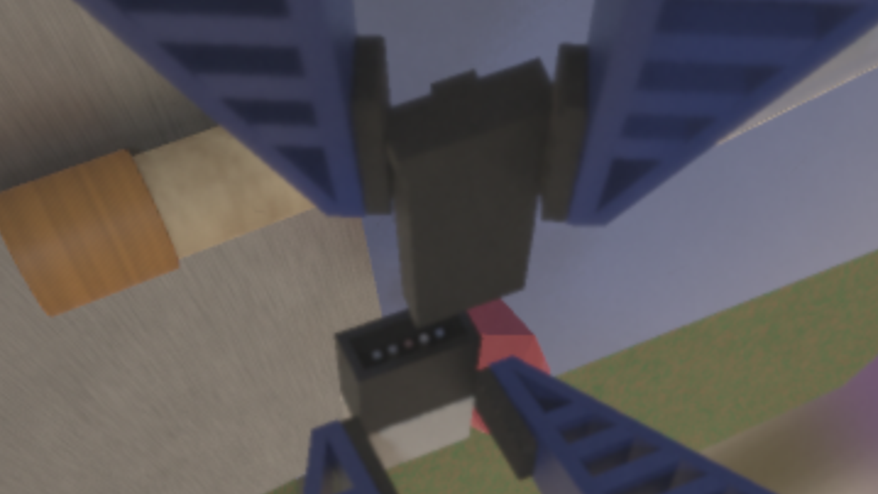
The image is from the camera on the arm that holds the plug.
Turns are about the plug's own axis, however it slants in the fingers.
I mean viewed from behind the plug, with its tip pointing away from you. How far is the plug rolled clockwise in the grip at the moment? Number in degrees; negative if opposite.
-24
